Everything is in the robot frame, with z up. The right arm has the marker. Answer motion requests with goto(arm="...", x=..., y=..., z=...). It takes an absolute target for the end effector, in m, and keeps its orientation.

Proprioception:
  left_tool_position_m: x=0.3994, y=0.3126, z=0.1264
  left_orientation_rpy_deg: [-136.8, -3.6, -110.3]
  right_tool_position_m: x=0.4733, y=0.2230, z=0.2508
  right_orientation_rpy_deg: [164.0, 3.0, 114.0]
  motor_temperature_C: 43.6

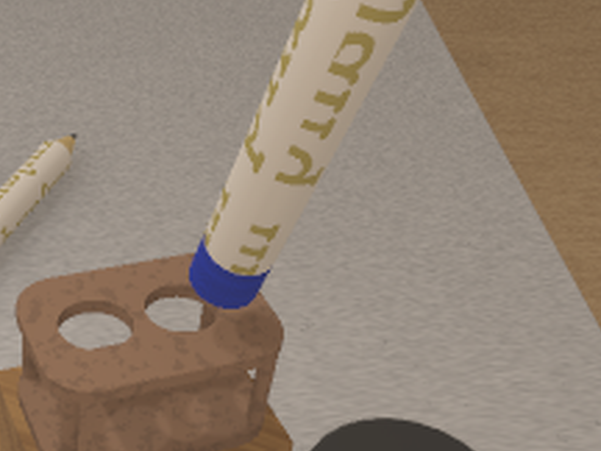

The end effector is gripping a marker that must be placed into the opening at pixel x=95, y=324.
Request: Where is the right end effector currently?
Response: x=0.4733, y=0.2230, z=0.2508
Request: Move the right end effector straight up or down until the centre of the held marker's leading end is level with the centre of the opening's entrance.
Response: goto(arm="right", x=0.4733, y=0.2230, z=0.2384)
